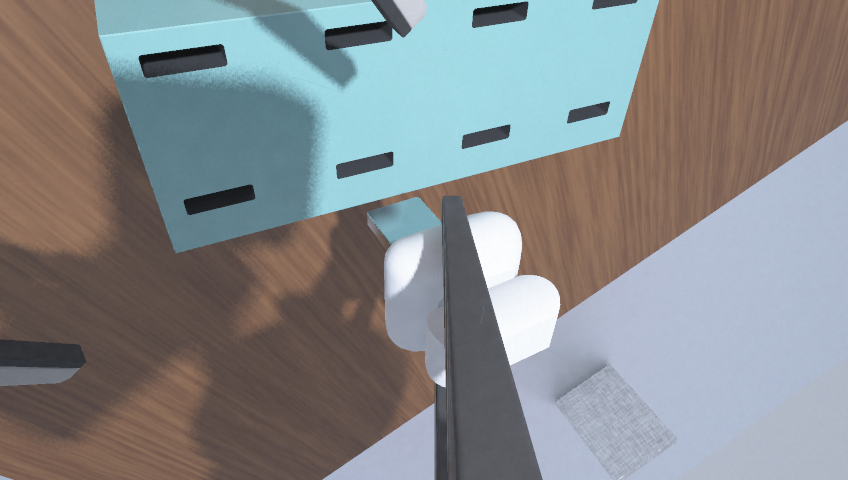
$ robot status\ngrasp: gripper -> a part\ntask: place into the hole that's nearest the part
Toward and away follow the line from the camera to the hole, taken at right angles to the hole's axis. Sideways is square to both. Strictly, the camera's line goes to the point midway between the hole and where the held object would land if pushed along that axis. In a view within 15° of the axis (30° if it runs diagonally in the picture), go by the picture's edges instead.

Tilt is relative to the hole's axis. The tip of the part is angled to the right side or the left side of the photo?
It is angled to the left side.

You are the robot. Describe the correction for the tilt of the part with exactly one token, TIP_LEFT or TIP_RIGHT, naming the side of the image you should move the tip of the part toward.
TIP_RIGHT

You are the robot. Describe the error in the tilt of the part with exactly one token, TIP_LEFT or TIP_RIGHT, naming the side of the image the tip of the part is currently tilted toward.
TIP_LEFT

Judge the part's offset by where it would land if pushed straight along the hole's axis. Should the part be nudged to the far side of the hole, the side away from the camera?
No

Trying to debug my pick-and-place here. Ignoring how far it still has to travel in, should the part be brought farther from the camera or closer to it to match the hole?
Closer
